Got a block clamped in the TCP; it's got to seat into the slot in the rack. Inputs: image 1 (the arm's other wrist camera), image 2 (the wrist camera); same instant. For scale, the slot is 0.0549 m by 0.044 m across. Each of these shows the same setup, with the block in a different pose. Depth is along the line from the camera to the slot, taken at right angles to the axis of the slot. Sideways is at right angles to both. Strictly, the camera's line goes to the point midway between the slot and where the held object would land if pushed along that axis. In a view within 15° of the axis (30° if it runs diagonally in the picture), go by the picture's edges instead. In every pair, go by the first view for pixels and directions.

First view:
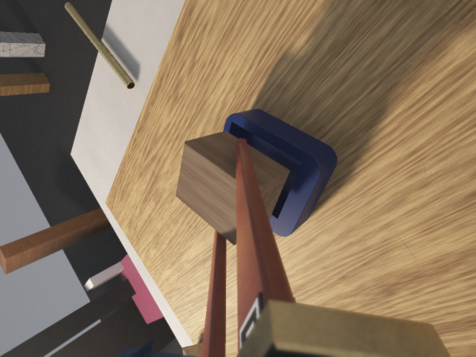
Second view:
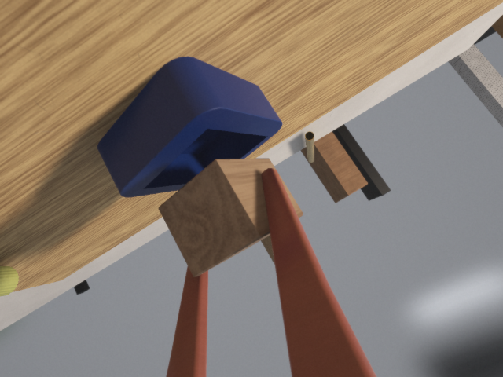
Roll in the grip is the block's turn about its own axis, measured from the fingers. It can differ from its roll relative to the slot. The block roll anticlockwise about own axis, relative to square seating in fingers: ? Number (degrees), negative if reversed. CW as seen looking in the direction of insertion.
1
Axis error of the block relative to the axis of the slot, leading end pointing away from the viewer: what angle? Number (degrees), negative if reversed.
0
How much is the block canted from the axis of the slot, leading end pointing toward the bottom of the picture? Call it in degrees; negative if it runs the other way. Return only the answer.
1
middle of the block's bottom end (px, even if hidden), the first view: (247, 175)

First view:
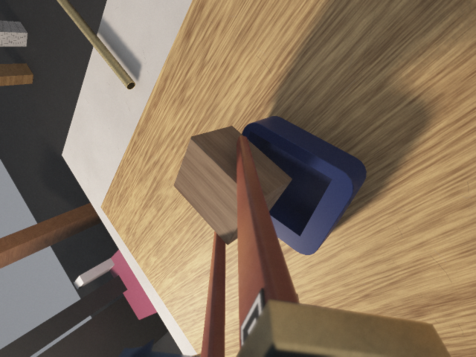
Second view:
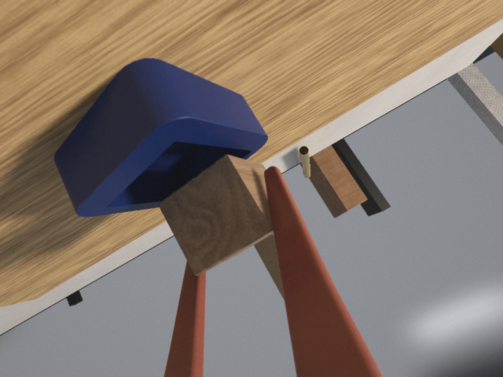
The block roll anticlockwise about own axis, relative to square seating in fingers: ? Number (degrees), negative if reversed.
-10
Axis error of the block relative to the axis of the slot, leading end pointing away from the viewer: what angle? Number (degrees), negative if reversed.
-1
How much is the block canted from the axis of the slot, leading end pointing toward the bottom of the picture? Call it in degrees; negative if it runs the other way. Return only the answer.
2
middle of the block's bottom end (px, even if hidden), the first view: (248, 173)

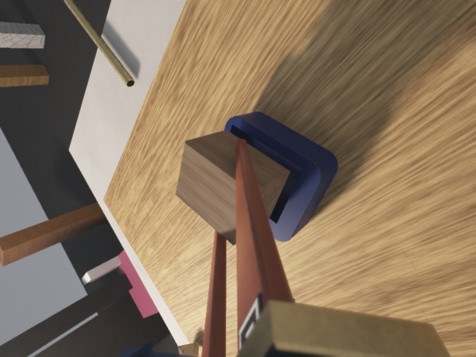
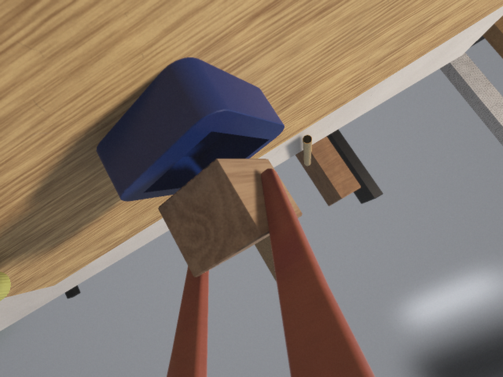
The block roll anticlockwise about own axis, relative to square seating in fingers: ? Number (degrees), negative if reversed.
0
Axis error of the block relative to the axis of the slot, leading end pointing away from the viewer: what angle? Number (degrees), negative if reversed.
0
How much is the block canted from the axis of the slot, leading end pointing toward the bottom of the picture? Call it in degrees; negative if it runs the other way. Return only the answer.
0
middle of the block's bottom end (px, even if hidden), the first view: (247, 174)
